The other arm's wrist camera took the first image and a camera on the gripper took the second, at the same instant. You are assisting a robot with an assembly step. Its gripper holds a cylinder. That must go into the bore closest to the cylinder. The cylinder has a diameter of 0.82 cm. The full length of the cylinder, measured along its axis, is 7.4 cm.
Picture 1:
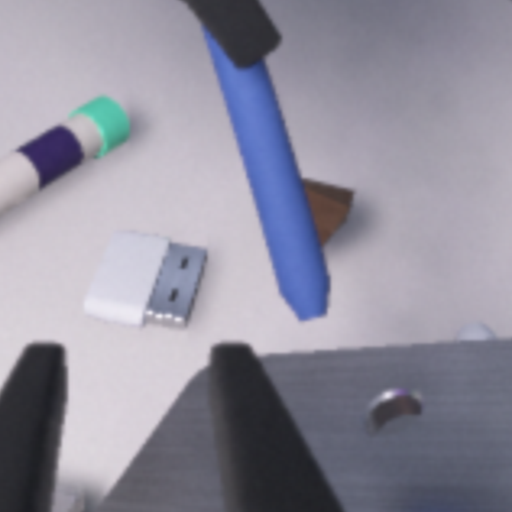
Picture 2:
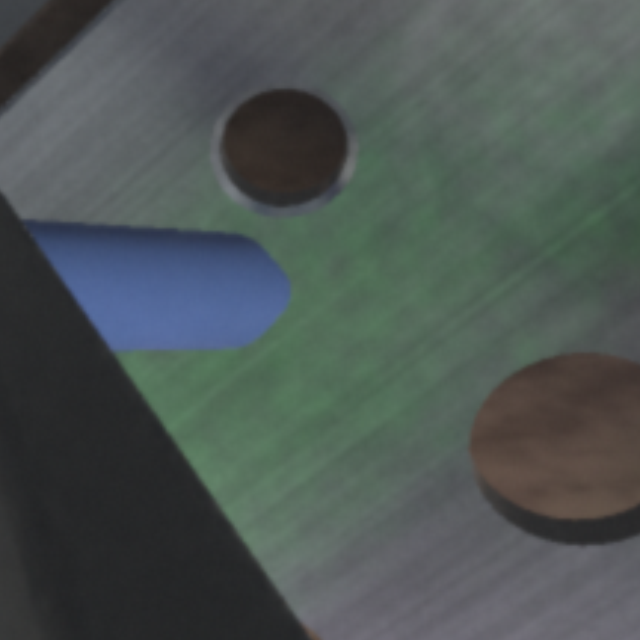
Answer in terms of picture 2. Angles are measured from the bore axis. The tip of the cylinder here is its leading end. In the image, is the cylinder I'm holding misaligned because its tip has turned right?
Yes
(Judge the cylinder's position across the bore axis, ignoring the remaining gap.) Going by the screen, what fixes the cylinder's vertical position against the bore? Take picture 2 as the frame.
Bring it higher
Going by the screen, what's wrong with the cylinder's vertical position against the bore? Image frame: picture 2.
It's low
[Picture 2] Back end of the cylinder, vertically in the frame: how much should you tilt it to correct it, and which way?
13.4°, down
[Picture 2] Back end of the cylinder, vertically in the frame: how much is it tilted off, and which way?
13.4°, up
